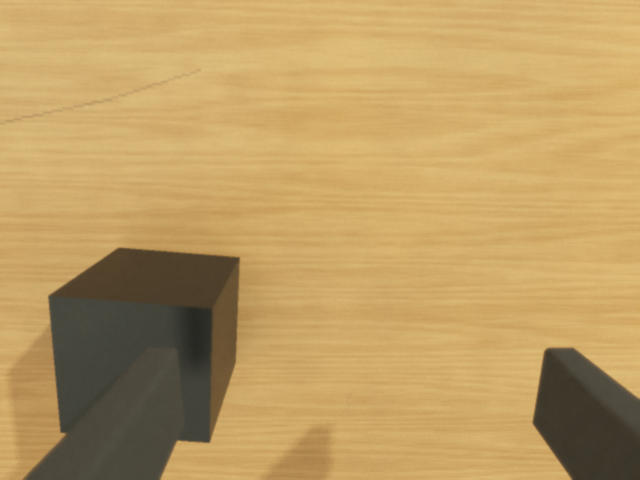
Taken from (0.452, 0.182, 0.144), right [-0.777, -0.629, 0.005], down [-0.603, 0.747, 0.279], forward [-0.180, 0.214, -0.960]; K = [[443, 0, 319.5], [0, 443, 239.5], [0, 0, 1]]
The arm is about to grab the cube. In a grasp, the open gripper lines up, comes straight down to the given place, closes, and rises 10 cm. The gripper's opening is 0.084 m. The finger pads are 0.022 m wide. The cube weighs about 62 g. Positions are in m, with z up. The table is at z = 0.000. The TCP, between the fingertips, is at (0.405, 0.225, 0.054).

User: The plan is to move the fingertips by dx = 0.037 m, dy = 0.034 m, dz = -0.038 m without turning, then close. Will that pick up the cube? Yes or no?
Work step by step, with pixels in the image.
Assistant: Open fingertips: (58, 327) and (322, 327)
Their height above the table: 0.016 m
Way in: clear.
The fingers overlap it by 0.025 m from their tips.
Width at the pads: 0.040 m
Once gripped, the pads press on it head-on.
Weight: about 62 g
Center of mass: (159, 335), 0.001 m horizontally from the middle of where it's gripped
The pads can hold that.
Answer: Yes

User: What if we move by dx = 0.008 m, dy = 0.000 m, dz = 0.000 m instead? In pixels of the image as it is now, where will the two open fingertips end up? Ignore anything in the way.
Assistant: (152, 369) and (513, 369)

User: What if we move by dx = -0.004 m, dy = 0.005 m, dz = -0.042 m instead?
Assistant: (220, 329) and (474, 329)
